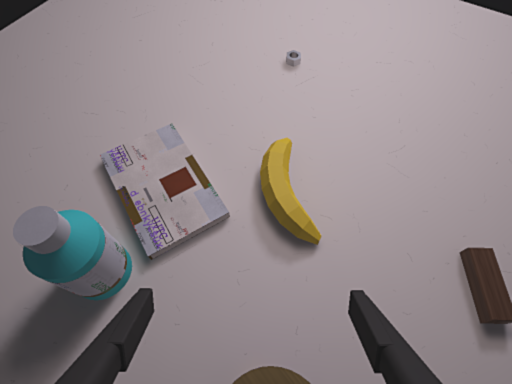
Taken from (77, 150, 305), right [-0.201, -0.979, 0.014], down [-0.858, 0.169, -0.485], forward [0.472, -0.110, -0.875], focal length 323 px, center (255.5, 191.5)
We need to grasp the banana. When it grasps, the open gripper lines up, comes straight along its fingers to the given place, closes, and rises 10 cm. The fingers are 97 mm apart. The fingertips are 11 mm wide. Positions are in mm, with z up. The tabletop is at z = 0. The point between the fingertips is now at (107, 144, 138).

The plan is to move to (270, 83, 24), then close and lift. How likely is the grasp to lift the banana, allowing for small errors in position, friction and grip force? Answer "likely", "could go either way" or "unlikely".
could go either way

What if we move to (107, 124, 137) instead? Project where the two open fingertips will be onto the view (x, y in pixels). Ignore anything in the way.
(194, 292) and (385, 294)

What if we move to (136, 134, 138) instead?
(168, 242) and (346, 243)

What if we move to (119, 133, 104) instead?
(185, 286) and (344, 287)

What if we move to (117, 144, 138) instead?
(152, 279) and (342, 281)
